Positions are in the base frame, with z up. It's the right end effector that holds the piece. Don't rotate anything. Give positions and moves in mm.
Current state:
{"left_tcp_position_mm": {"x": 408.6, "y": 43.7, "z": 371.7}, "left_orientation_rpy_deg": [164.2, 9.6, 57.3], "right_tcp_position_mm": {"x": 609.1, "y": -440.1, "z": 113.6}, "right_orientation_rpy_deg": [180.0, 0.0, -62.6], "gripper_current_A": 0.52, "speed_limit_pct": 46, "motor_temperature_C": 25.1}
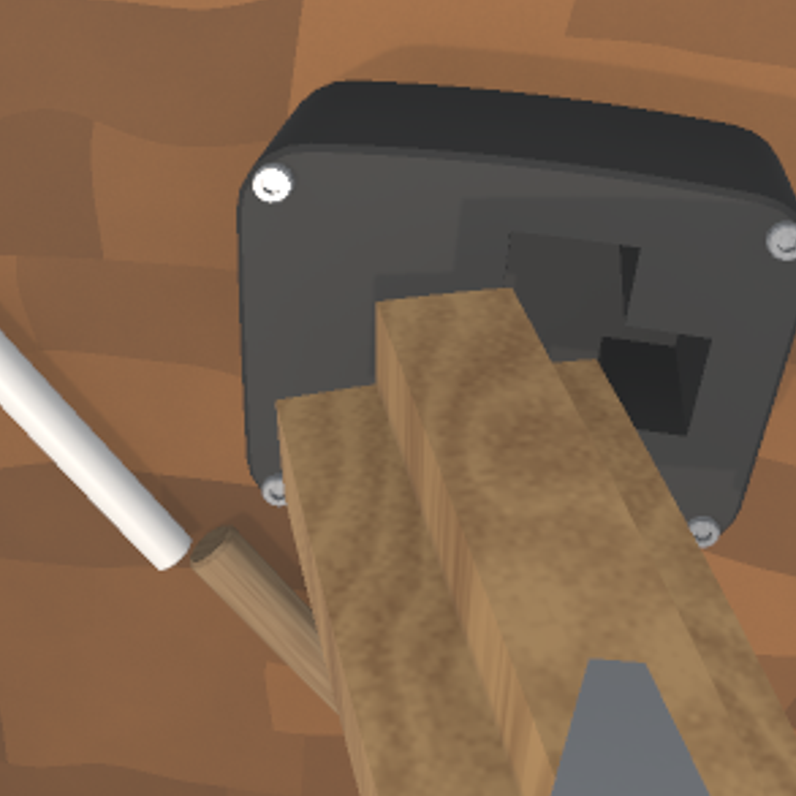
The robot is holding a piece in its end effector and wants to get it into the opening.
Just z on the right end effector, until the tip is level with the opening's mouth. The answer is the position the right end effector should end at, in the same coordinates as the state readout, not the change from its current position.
{"x": 609.1, "y": -440.1, "z": 95.5}
